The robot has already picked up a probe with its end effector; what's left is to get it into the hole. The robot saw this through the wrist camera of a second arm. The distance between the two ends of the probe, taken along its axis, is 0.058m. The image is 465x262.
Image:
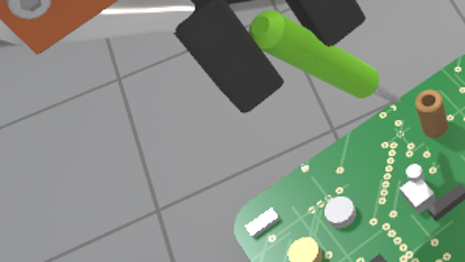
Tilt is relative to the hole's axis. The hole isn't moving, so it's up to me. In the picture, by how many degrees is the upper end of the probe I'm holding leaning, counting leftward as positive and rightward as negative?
20°

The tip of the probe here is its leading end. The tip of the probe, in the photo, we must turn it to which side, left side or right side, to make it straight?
left

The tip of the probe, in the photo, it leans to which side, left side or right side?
right

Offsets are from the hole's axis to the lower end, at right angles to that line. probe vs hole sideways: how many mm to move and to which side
6.9 mm, right

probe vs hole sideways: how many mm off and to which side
6.9 mm, left

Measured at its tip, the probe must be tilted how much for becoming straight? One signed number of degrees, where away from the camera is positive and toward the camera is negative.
-13°
